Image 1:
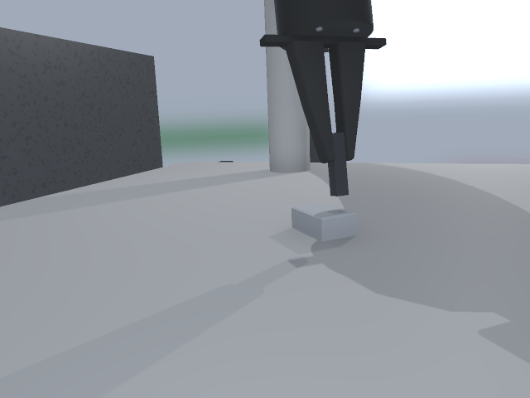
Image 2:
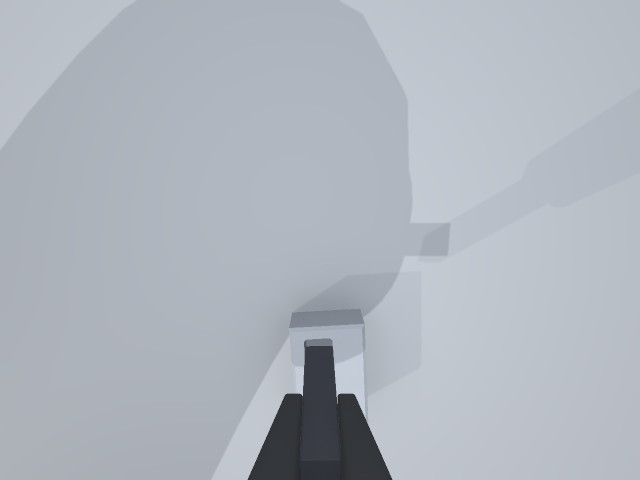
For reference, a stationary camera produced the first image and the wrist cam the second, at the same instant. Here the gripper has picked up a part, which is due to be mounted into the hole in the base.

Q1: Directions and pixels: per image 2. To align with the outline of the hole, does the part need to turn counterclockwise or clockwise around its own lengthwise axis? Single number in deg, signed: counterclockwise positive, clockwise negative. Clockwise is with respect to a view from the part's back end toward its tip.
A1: +3.4

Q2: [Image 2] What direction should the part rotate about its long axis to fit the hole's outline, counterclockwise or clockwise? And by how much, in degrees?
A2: 3.4 degrees counterclockwise

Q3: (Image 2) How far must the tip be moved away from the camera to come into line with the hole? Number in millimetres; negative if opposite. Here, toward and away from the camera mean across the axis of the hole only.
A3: +6.1

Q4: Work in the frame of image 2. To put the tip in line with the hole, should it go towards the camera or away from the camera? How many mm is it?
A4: 6.1 mm away

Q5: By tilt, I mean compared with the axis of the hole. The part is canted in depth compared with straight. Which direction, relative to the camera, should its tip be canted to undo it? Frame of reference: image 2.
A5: Away from the camera

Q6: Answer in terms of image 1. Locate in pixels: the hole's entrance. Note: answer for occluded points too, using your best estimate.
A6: (336, 211)

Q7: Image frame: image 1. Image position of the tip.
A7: (339, 195)

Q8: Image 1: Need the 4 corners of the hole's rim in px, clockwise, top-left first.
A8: (325, 211), (338, 209), (347, 212), (333, 214)

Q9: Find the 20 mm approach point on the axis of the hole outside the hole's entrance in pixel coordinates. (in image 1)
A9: (336, 189)

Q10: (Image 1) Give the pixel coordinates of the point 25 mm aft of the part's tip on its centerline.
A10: (337, 166)

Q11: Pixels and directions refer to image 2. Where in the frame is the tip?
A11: (319, 357)

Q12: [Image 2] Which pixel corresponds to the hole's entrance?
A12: (318, 352)

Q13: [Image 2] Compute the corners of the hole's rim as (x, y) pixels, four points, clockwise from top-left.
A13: (303, 339), (332, 338), (333, 364), (305, 365)

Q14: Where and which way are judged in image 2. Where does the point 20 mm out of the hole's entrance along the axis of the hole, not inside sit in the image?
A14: (318, 375)

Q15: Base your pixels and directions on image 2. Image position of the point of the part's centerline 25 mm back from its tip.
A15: (319, 401)

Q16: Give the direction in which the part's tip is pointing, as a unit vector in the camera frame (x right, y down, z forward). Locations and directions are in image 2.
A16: [-0.01, -0.32, 0.95]

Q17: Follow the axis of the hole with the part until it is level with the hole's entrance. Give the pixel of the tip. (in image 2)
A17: (319, 340)

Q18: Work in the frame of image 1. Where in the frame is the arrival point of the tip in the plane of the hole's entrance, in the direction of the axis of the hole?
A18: (339, 213)
